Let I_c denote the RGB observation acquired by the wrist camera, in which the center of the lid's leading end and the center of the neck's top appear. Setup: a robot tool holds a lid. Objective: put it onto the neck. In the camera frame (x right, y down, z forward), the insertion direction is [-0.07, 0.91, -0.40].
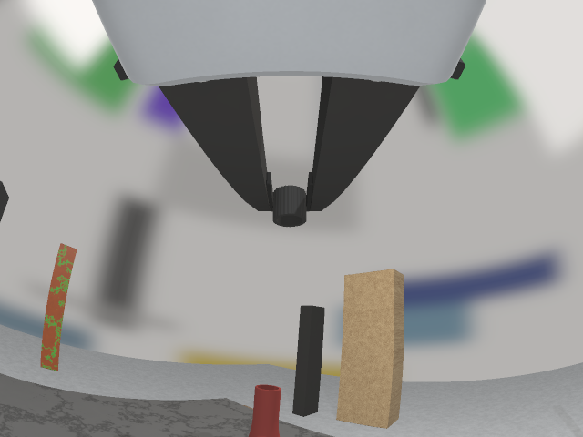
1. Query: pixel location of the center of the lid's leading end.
[289, 220]

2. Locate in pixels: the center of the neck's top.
[268, 387]

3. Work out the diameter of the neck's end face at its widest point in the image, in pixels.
26

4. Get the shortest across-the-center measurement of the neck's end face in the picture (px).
6

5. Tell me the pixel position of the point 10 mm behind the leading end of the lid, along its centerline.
[289, 204]

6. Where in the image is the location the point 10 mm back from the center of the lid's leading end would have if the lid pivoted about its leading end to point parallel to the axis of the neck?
[291, 204]

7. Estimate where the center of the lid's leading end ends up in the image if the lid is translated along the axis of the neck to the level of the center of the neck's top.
[275, 391]

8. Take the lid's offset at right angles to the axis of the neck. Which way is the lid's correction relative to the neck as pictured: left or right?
Left

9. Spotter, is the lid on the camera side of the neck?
Yes

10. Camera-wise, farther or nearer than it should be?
Nearer
